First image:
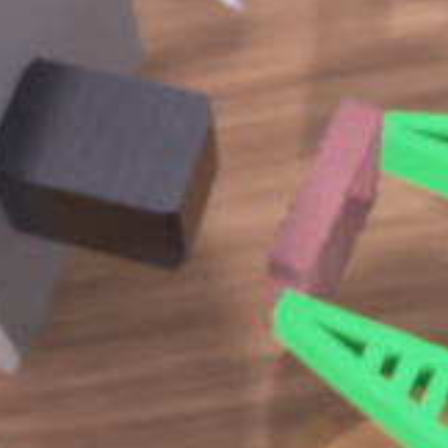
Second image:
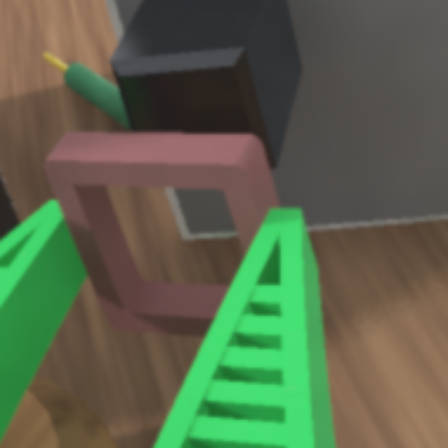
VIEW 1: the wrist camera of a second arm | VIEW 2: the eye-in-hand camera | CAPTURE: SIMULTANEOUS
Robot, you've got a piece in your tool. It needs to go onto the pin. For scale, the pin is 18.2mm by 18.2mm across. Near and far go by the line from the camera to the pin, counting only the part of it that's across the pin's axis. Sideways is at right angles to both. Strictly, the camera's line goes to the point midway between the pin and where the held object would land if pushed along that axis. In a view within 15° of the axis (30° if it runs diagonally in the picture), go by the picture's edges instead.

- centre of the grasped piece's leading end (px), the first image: (306, 216)
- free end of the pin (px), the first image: (200, 187)
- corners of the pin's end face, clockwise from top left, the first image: (213, 110), (219, 166), (188, 260), (178, 210)
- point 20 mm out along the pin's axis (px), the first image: (345, 221)
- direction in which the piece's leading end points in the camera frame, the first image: [-0.92, -0.36, 0.18]
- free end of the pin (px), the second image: (190, 122)
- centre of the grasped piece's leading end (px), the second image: (187, 223)
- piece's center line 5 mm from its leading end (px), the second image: (172, 251)
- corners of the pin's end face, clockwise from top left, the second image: (119, 76), (233, 65), (261, 167), (152, 175)
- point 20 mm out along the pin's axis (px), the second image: (153, 225)
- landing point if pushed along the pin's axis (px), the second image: (211, 151)
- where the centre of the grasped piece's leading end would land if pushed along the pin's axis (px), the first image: (206, 192)
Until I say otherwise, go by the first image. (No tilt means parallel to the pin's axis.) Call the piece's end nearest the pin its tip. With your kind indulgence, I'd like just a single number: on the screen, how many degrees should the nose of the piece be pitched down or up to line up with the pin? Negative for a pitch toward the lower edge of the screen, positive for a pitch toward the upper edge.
-8°
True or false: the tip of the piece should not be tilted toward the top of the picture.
True
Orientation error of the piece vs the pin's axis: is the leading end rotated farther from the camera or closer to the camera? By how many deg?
farther, 4°
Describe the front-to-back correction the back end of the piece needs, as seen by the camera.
Leaning away from the camera
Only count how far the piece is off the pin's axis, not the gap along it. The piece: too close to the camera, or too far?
Too far
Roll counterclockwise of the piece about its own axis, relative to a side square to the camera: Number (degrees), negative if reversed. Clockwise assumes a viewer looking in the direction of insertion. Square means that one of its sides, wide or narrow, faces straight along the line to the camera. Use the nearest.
-25
